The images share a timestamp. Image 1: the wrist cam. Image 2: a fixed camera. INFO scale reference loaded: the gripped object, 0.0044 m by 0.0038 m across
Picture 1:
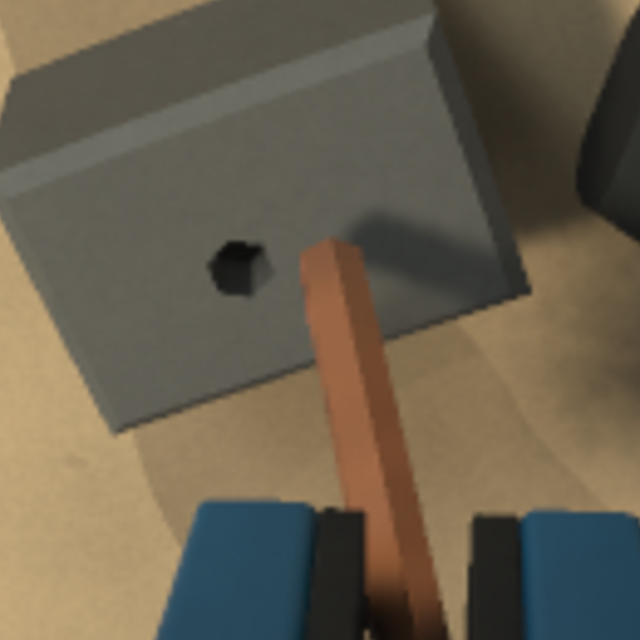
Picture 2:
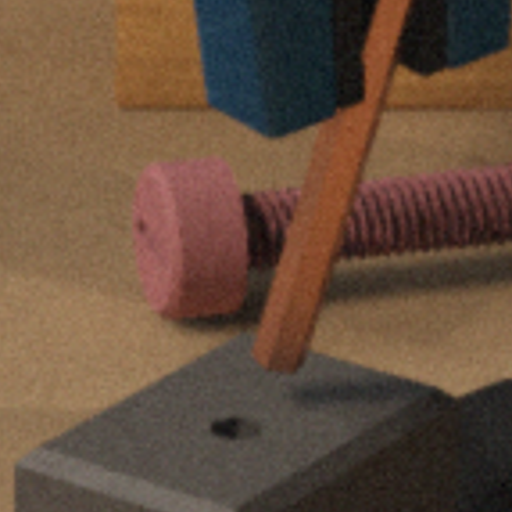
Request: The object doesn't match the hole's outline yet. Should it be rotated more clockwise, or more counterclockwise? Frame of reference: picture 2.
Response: It should be rotated more counterclockwise.

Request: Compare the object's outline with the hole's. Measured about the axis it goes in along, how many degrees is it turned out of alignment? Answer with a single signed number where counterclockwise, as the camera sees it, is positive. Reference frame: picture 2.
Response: -20 degrees
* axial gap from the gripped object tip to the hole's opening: 3.7 mm

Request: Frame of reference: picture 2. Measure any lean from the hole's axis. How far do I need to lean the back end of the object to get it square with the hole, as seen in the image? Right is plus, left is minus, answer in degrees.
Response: -13°

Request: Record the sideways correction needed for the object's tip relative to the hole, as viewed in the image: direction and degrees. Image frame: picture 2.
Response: Right, 13°

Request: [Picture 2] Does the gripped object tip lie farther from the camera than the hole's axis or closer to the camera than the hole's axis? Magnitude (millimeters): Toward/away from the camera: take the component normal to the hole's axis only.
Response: farther, 5.3 mm

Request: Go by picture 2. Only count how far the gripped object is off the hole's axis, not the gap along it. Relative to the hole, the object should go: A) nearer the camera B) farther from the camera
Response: A

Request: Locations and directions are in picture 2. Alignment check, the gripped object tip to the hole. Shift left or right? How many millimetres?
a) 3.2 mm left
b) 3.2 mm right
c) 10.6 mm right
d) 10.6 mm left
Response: a

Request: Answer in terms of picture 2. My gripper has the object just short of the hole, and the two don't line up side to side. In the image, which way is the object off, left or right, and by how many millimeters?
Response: Right, 3.2 mm
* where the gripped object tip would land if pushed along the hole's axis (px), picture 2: [276, 402]
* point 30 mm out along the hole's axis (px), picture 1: [249, 539]
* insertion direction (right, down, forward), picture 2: [0.06, 0.91, 0.42]
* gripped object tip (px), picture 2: [277, 361]
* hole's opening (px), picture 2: [236, 428]
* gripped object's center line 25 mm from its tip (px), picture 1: [395, 570]

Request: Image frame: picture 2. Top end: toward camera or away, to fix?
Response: away
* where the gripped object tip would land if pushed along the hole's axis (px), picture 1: [325, 234]
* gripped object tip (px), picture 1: [329, 259]
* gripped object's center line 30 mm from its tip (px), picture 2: [373, 47]
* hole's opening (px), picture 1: [240, 269]
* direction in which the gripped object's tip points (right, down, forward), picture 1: [-0.15, -0.79, 0.60]

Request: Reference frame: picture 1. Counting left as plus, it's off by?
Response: -5.8 mm

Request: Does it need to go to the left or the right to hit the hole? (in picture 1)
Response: left
